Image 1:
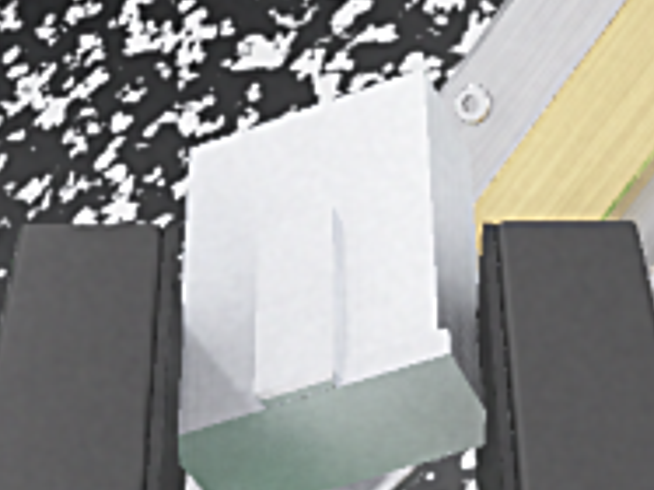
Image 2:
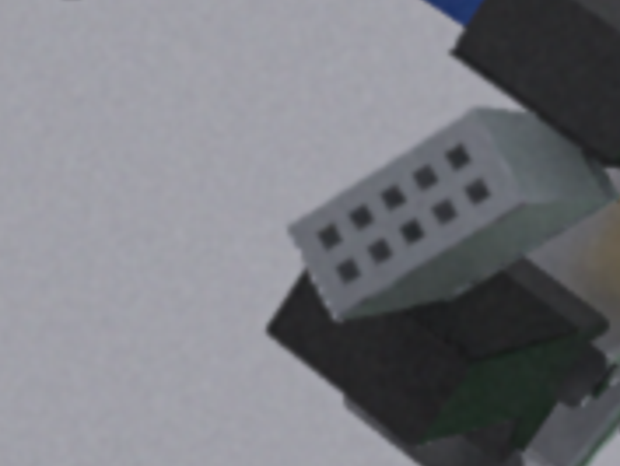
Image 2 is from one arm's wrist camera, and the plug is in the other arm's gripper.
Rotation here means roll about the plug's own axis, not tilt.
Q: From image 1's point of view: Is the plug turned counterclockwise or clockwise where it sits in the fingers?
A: Counterclockwise
